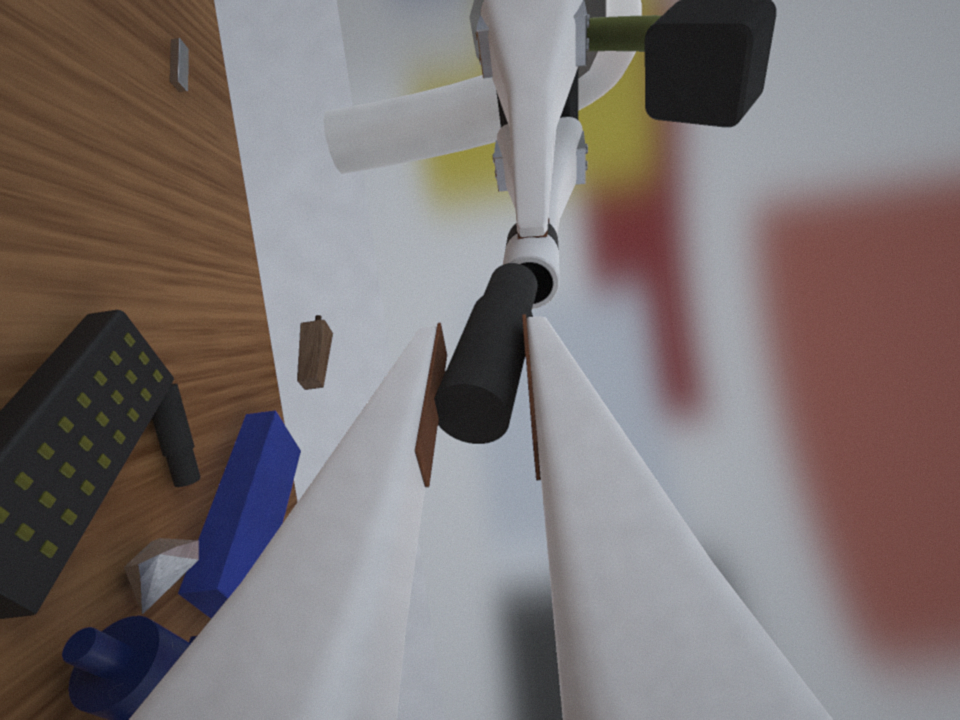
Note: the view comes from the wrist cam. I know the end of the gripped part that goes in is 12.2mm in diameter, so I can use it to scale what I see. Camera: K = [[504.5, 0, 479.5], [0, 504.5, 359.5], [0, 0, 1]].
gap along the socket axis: 6 mm
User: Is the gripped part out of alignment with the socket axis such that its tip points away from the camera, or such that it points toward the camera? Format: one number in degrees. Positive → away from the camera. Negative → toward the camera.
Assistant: -1
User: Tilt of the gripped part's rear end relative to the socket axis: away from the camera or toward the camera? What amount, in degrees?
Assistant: away, 1°
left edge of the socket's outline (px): [505, 281]
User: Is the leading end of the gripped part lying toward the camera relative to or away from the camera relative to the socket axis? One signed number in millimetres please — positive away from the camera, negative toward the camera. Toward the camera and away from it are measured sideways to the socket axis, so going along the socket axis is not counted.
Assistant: -3
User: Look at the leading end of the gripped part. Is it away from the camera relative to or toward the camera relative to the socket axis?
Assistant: toward
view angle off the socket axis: 27°
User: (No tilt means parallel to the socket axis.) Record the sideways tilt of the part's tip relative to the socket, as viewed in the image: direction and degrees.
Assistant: Right, 6°
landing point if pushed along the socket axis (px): [515, 273]
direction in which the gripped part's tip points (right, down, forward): [0.21, -0.59, 0.78]
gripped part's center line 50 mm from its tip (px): [470, 414]
